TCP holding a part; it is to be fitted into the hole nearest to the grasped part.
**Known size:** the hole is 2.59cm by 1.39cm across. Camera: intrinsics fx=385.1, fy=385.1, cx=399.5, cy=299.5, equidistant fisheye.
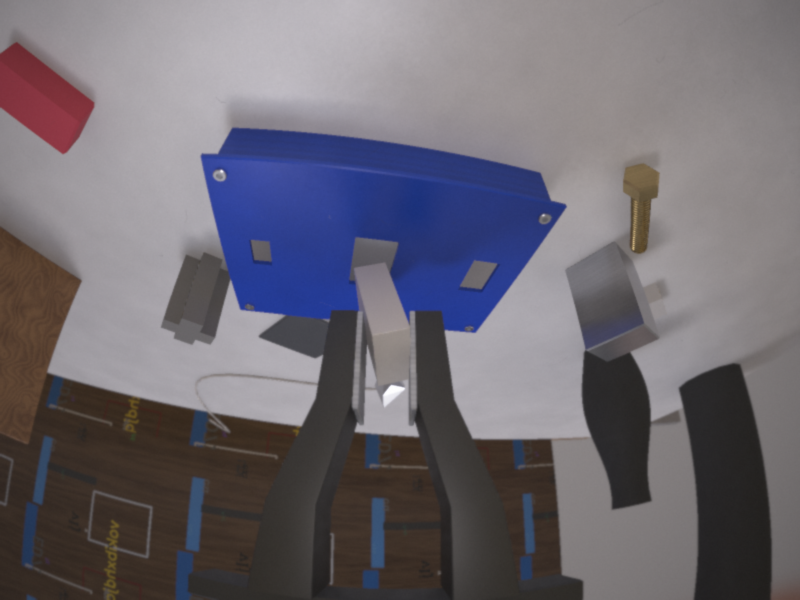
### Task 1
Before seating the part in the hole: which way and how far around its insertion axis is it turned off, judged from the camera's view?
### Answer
counterclockwise 10°

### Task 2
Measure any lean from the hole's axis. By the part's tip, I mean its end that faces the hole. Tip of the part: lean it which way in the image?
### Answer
Right

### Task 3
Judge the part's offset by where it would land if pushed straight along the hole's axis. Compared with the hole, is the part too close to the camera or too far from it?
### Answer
Too far

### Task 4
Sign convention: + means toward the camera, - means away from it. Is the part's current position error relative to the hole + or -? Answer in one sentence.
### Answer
The error is -.

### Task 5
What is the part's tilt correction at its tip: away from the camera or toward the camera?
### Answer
The tip needs 18° toward the camera.

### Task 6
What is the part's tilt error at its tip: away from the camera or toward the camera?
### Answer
The tip is off by 18° away from the camera.
